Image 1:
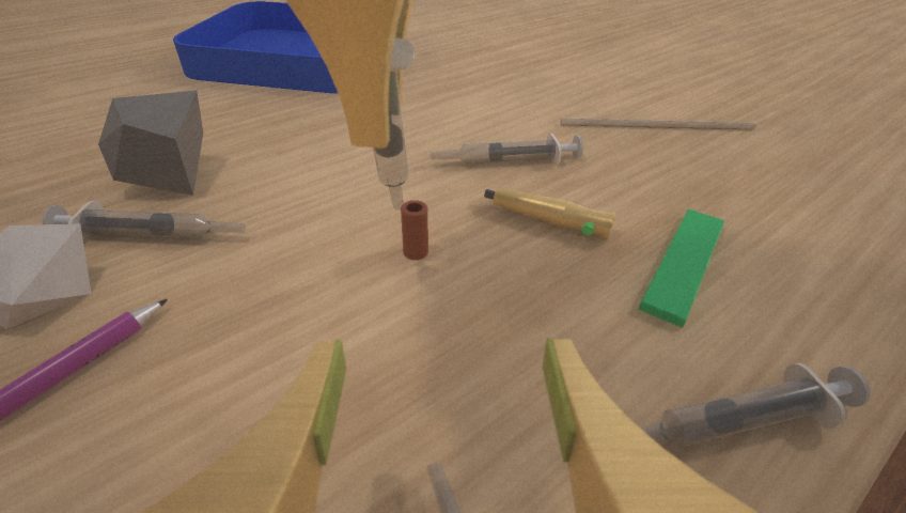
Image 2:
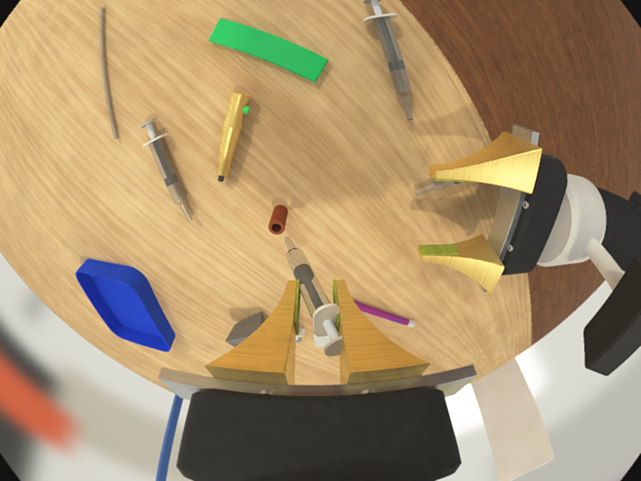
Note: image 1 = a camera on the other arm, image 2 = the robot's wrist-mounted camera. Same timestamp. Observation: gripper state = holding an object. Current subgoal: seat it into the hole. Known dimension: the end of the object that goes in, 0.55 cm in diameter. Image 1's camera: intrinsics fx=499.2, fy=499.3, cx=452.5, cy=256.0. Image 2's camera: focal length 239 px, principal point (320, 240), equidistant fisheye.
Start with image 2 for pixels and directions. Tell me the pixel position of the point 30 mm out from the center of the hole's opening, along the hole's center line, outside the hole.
(270, 253)

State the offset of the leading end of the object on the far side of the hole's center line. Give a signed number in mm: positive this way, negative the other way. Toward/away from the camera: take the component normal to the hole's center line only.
3

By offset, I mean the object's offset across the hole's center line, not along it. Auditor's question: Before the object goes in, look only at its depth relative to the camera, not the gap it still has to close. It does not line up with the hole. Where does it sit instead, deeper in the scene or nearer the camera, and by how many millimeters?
Deeper in the scene, 3 mm

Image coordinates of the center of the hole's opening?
(276, 227)

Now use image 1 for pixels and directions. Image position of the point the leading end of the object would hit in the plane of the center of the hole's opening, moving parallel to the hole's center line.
(399, 217)

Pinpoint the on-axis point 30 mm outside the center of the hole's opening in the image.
(412, 145)

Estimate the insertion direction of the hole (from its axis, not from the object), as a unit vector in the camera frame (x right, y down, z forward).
[-0.02, 0.76, 0.65]

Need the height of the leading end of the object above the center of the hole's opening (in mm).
6 mm

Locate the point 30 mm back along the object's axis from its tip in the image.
(390, 157)

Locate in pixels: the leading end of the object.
(398, 205)

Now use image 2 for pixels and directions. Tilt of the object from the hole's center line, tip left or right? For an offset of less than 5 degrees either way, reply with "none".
Left

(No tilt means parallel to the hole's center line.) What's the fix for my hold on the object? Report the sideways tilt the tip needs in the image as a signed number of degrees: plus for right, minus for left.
18°

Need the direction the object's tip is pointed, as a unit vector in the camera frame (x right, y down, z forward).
[-0.35, -0.52, 0.78]

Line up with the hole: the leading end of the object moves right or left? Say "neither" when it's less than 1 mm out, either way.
Left

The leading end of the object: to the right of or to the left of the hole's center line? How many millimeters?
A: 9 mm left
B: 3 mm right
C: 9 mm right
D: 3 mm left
C

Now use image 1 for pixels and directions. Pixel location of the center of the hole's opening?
(414, 207)

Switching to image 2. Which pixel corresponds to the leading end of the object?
(287, 238)

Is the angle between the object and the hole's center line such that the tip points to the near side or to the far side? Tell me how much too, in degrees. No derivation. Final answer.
Far side, 5 degrees

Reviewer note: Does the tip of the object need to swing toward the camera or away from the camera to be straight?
The tip needs to swing 5° toward the camera.

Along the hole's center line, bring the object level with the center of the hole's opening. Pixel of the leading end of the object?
(288, 234)

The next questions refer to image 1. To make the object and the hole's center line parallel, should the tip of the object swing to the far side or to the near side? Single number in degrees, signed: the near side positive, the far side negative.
19

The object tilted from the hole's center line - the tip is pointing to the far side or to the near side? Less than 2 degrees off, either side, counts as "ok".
Far side
